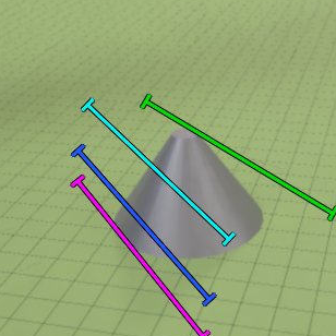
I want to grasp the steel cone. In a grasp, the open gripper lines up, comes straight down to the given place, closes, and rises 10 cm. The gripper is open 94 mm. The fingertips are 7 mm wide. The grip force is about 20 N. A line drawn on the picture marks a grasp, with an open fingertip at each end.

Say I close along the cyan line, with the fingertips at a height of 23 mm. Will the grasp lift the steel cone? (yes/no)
no
